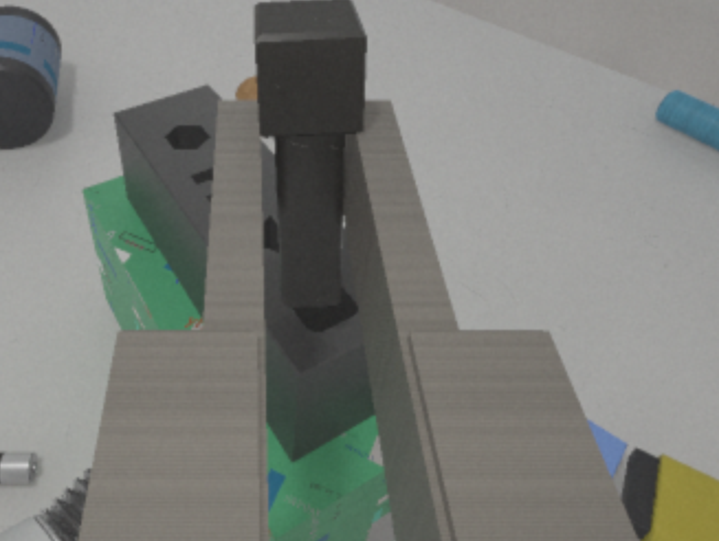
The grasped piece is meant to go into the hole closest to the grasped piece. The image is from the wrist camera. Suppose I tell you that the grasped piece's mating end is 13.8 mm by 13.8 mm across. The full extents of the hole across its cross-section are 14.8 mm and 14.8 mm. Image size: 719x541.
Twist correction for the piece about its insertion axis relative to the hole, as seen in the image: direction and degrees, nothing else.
counterclockwise 30°
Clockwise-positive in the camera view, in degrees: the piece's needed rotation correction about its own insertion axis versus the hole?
-30°
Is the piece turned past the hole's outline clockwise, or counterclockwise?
clockwise
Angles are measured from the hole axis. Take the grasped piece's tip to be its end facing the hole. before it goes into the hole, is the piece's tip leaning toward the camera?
yes
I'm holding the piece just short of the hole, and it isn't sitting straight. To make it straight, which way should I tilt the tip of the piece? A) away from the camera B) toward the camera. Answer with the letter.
A
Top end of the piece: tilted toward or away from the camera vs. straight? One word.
away
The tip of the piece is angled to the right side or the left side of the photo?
It is angled to the right side.
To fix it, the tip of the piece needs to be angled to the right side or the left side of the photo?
It needs to be angled to the left side.
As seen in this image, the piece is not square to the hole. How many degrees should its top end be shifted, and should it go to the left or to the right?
4 degrees, to the right
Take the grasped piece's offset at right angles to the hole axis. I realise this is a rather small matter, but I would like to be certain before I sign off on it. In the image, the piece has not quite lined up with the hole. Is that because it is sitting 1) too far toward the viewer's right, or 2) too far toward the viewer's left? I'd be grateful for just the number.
2
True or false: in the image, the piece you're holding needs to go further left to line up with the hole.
False
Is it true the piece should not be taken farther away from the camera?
No
